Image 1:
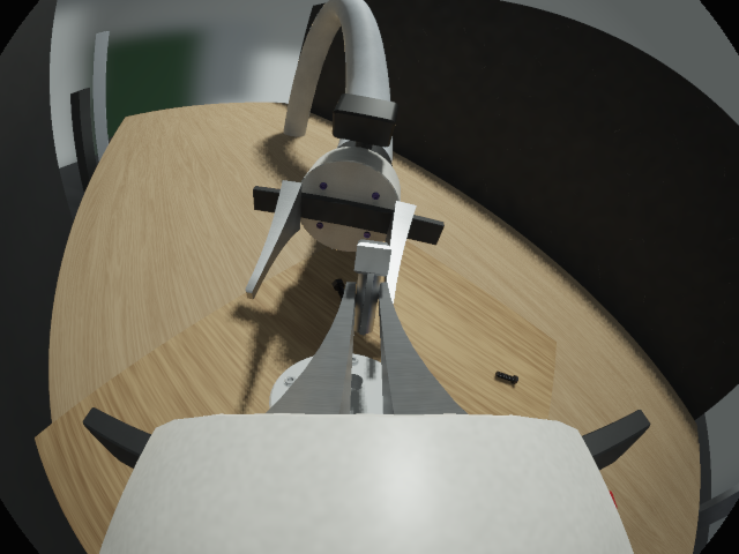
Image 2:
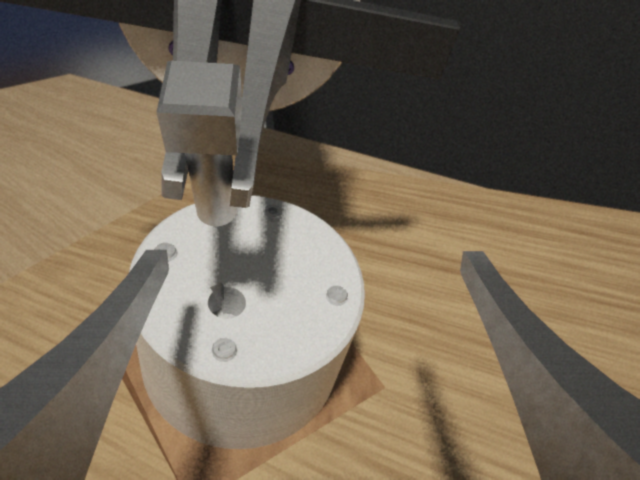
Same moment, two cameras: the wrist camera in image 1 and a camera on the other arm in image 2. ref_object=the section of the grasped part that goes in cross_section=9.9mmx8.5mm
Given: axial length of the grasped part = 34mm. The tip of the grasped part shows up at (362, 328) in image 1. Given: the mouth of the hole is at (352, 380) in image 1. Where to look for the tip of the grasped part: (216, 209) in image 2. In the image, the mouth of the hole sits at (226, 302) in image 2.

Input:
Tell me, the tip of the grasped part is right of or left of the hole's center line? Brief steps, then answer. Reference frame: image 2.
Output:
Tip at (216, 209), hole at (226, 302)
Gap along the axis ≈ 31.2 mm
Pushed straight in, it lands at (214, 294)
Its miss has a component of 13.1 px left
Scale that way ≈ 3.99 px/mm
Offset = 13.1 / 3.99 = 3.3 mm
Final answer: Left

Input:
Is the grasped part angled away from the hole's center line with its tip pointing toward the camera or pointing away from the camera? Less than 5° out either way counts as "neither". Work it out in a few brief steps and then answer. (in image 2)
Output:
If it were straight, the grasped part would be seen about 44° from end-on
It's seen about 36° from end-on
Its tail end leans 44 - 36 = 8° toward the camera, so its tip points away from the camera
Final answer: Away

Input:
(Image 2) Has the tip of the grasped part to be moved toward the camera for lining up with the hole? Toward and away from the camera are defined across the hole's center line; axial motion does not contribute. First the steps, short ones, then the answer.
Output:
Image 2: tip at (216, 209), hole at (226, 302)
Image 1: tip at (362, 328), hole at (352, 380)
Let g be the gap along the axis, d the offset away from image 2's camera, and s the offset to the right in image 2
s ≈ -3.3 mm
In image 2 it looks 19.4 mm out along the axis: 0.56 g + 0.83 d + 0.02 s = 19.4
In image 1 it looks 20.7 mm out along the axis: 0.71 g - 0.7 d - 0.02 s = 20.7
Solving: g = 31.3 mm, d = 2.3 mm
Final answer: Yes

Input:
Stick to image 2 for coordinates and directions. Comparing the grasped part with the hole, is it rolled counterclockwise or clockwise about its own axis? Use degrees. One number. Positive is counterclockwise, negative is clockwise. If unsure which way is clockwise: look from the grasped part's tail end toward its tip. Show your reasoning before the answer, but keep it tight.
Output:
Across its tip, its midline runs from (196, 209) to (236, 210)
Matched to the hole, that would run from (198, 217) to (234, 201)
So it's rolled about 33° clockwise
Final answer: -33

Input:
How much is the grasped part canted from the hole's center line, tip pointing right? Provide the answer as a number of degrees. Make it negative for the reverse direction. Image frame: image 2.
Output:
+5

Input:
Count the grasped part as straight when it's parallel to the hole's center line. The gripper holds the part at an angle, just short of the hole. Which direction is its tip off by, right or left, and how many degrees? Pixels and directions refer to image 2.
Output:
Right, 5 degrees
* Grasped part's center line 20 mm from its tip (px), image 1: (369, 280)
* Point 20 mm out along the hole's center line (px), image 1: (353, 347)
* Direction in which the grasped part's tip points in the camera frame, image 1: [-0.13, 0.96, 0.24]
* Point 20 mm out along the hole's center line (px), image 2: (230, 252)
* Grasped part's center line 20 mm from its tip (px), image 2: (207, 144)
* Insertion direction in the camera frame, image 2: [-0.16, 0.65, 0.74]
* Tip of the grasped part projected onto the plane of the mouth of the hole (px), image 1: (360, 384)
